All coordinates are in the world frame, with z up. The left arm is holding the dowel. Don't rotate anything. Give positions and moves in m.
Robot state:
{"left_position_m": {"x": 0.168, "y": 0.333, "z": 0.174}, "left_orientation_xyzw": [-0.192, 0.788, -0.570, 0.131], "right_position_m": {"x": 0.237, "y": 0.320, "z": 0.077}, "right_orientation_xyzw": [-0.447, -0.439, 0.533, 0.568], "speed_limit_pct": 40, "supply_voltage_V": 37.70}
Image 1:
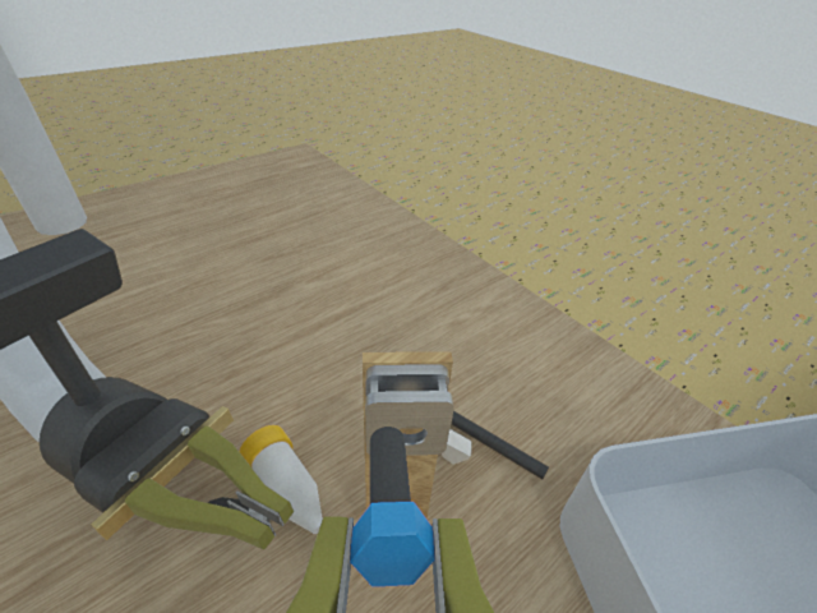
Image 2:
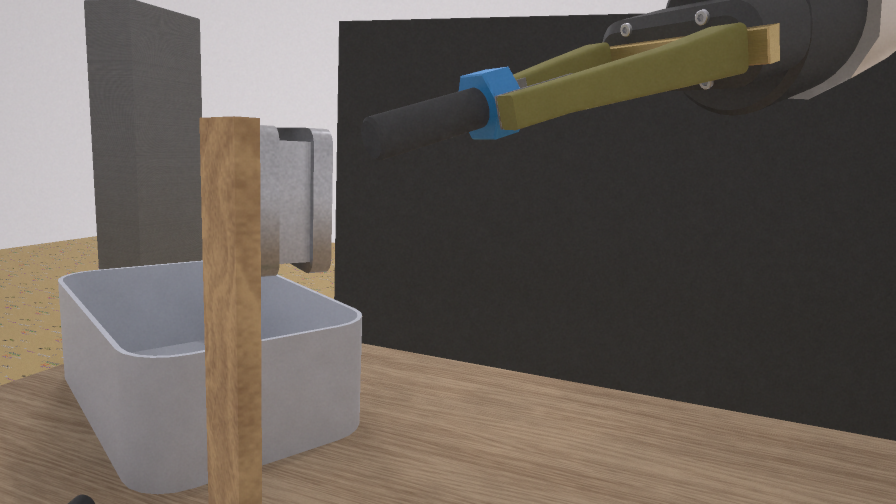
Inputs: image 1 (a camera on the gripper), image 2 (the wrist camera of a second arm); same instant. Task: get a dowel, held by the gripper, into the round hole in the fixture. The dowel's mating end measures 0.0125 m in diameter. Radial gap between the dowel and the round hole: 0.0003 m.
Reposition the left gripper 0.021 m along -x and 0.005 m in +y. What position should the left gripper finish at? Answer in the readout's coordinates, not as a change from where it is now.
{"x": 0.147, "y": 0.338, "z": 0.174}
